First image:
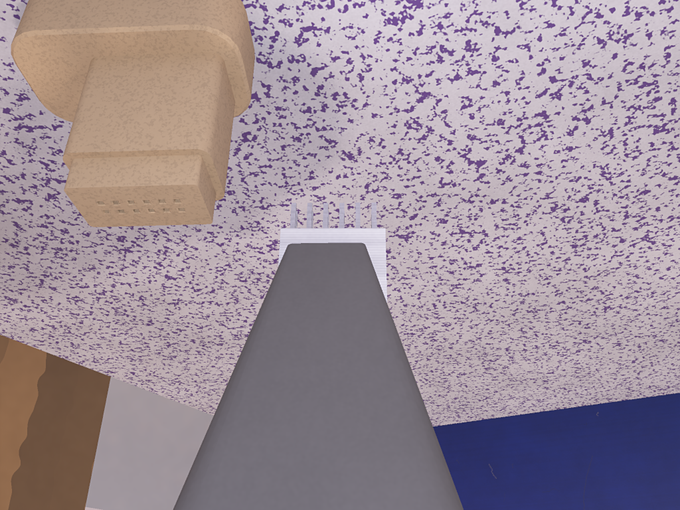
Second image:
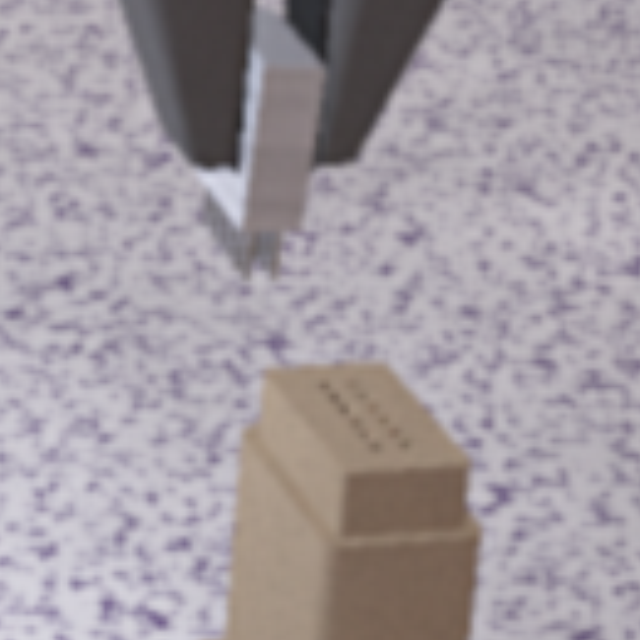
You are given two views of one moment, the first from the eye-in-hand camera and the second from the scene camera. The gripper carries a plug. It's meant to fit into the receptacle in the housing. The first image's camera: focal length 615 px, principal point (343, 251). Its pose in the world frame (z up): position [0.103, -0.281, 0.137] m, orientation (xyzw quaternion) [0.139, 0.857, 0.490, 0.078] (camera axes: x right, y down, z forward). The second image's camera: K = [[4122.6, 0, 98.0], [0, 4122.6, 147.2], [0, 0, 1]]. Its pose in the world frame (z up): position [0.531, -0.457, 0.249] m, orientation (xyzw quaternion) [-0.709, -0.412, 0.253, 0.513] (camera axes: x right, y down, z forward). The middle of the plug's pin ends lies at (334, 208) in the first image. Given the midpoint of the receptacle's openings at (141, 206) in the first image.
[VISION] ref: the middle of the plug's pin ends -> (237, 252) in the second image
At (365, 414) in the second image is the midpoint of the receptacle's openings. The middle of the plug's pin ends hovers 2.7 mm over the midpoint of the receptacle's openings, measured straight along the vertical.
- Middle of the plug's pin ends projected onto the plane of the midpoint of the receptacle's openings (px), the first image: (334, 198)
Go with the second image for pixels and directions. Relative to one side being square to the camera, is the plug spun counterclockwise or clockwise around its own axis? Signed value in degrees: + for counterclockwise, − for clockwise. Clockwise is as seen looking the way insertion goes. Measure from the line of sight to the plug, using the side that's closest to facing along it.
20
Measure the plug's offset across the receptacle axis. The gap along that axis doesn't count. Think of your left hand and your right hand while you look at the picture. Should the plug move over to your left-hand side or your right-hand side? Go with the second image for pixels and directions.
It should move over to the right-hand side.
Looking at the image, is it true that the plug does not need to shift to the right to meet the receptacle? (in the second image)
No
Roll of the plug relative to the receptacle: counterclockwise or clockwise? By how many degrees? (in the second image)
Clockwise, 1°
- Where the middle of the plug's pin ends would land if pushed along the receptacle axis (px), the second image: (236, 272)
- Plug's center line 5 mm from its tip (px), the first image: (333, 227)
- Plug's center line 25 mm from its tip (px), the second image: (263, 65)
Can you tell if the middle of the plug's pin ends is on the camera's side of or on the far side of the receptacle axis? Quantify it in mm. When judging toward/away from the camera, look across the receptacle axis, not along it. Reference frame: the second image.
Far side, 40.8 mm
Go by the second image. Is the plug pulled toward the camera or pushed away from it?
pushed
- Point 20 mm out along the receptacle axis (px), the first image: (125, 284)
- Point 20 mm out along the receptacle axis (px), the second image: (380, 255)
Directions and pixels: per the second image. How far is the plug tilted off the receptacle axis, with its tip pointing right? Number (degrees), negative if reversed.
-3
